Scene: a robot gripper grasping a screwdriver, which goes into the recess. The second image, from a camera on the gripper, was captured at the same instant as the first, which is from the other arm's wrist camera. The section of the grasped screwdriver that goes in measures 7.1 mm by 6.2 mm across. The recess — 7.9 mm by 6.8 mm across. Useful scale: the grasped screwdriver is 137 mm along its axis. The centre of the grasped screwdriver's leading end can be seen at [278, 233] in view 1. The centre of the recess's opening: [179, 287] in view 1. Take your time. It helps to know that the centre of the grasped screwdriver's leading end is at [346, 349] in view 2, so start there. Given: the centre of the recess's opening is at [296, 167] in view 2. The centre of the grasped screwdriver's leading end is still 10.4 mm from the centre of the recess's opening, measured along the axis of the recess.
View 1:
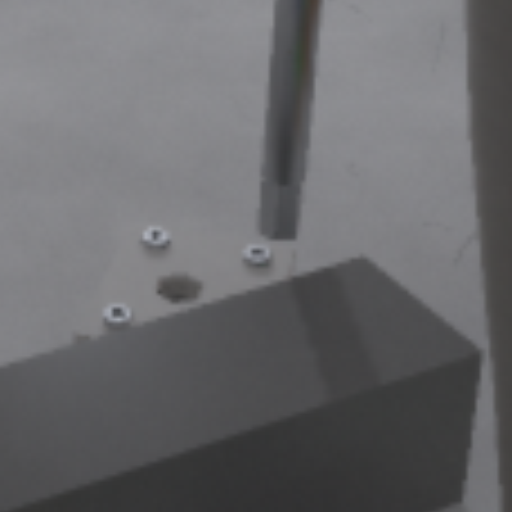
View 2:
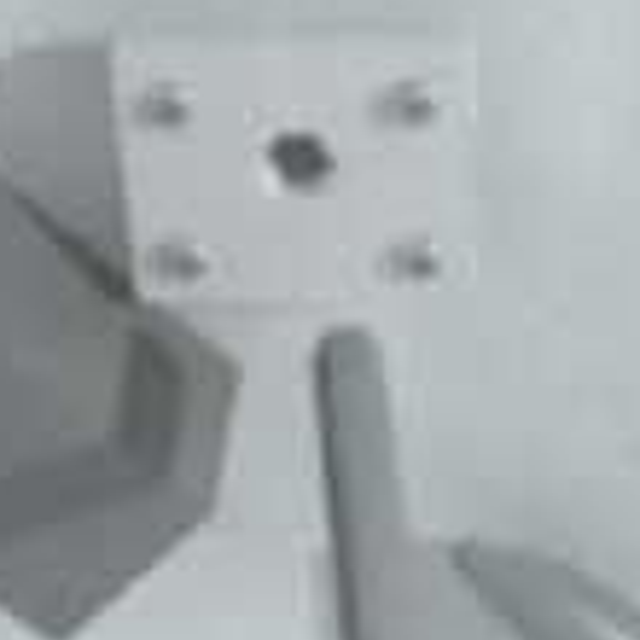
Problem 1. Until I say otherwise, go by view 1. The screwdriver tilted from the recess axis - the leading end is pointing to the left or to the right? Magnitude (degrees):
left, 2 degrees
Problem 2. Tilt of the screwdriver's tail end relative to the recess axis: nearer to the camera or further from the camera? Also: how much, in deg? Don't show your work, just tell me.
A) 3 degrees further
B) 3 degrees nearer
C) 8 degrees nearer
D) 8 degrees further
D
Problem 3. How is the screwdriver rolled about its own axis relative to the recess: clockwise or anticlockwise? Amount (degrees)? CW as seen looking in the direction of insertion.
0 degrees
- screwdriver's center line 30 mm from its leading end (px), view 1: [293, 57]
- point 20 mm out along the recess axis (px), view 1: [182, 183]
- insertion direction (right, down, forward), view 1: [0.06, 0.88, 0.46]
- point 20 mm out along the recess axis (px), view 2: [274, 272]
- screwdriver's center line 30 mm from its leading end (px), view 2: [369, 539]
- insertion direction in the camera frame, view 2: [0.00, -0.53, 0.85]
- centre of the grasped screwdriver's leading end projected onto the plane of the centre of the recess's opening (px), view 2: [354, 293]
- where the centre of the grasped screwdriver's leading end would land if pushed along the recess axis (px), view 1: [274, 287]
